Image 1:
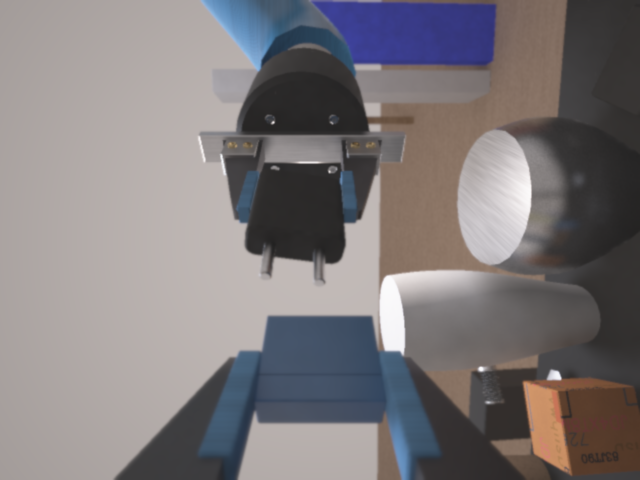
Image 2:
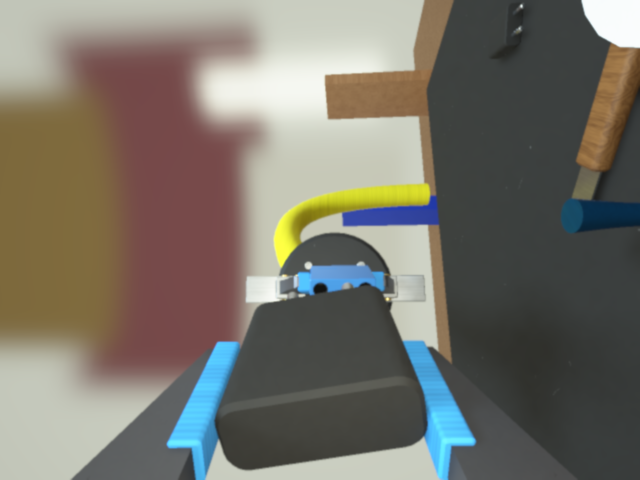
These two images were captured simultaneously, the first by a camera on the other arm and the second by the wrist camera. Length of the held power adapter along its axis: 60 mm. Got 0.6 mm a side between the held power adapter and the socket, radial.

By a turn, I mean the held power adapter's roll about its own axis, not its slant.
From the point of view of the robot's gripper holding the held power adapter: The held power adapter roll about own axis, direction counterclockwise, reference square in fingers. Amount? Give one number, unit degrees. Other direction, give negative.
10
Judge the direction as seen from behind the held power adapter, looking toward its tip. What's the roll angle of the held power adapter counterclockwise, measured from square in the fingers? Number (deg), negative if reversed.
10
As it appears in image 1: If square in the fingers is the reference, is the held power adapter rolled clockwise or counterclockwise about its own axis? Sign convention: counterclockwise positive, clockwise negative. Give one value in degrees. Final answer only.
-10
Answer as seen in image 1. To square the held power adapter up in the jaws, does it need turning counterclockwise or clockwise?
counterclockwise
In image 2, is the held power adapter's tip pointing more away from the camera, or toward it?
away
